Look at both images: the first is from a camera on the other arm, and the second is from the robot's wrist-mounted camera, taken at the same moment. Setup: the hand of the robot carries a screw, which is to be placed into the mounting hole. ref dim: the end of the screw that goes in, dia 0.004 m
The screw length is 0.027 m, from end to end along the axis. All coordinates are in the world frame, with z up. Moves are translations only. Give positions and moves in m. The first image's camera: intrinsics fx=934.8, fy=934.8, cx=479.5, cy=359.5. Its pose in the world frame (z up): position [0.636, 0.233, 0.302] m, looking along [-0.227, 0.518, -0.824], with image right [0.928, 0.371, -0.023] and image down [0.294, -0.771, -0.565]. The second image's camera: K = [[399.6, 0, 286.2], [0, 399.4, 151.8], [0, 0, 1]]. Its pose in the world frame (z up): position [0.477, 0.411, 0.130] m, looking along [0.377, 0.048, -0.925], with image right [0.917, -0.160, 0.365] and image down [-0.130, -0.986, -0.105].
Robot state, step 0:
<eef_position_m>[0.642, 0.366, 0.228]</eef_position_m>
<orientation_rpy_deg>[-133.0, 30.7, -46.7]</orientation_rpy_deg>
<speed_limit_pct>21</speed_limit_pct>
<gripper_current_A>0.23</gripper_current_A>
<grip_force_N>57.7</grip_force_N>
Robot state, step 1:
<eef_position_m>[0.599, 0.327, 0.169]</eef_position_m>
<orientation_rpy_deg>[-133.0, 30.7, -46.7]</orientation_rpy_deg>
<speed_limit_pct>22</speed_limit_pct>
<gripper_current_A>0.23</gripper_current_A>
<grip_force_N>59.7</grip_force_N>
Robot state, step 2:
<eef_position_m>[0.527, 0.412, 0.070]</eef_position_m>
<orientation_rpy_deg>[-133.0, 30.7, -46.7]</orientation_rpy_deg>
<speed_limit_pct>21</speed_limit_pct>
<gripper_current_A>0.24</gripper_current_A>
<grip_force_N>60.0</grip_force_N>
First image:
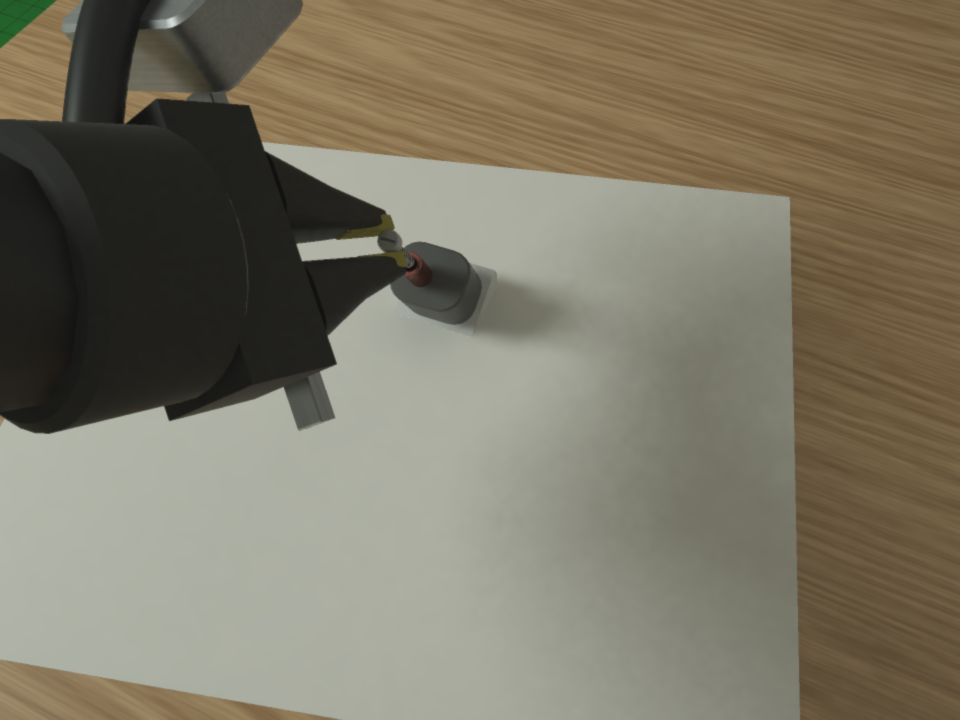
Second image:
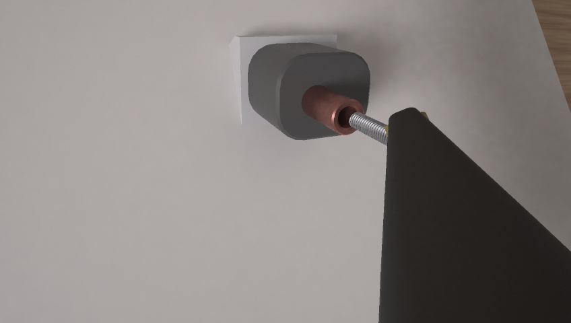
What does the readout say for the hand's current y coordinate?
0.412 m
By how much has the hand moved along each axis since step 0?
[-0.115, 0.046, -0.158]
